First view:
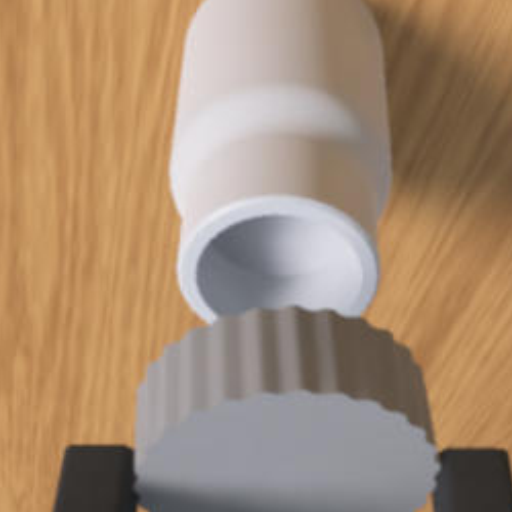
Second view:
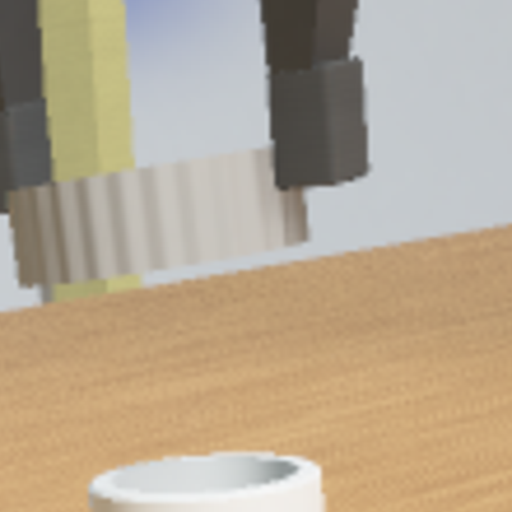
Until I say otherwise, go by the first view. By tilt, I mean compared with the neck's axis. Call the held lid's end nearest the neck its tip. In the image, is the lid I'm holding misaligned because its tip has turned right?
No
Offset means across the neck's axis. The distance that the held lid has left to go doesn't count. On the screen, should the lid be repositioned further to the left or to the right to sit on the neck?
It should be repositioned further to the left.
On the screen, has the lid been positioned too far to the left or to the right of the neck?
It has been positioned too far to the right.
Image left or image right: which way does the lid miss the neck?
Image right
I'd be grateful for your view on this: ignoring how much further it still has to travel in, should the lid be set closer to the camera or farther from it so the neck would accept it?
farther
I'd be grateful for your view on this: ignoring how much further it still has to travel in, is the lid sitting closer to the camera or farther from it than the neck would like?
closer
